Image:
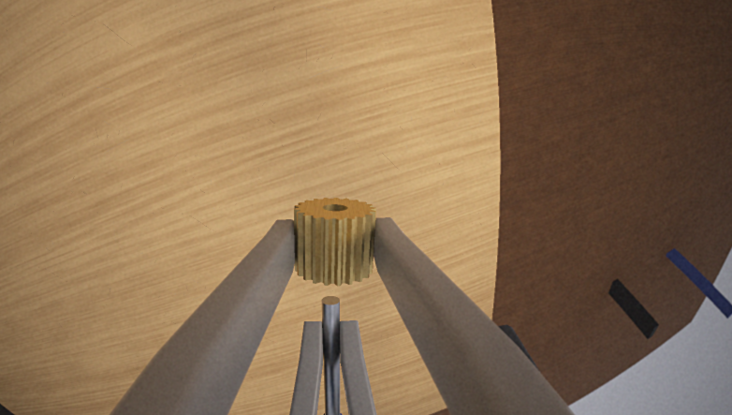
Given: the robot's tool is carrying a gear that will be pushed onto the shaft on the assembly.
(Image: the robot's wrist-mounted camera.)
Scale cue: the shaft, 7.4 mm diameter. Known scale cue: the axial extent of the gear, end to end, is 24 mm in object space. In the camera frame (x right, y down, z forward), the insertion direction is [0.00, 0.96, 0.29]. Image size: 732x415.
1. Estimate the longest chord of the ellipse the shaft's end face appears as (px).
18 px
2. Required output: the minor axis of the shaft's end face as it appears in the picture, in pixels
9 px
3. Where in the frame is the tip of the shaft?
(330, 300)
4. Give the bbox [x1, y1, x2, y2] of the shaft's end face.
[321, 295, 339, 305]
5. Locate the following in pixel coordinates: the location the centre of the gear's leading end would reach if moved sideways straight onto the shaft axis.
(330, 265)
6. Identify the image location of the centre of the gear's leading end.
(333, 268)
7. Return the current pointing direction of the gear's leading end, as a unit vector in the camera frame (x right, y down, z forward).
[-0.03, 0.96, 0.27]
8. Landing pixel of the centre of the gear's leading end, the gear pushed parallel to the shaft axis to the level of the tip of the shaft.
(334, 303)
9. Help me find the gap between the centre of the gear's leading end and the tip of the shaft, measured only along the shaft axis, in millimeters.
15 mm
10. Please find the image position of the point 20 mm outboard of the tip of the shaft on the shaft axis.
(330, 254)
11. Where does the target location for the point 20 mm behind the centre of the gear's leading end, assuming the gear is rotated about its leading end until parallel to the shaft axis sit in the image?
(333, 218)
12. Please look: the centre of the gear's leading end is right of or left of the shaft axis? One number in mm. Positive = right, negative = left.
1
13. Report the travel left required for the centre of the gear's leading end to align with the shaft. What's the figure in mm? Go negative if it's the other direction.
1
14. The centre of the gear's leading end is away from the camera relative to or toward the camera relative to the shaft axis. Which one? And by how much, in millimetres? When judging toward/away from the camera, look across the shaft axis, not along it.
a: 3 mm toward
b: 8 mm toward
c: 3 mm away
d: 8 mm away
a
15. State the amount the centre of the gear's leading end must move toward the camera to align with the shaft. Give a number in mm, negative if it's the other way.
-3
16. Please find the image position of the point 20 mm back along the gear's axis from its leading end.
(334, 217)
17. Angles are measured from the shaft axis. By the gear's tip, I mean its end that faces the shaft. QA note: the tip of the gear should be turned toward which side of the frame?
Right
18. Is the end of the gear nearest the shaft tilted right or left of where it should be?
left
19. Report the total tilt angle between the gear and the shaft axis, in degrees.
2°
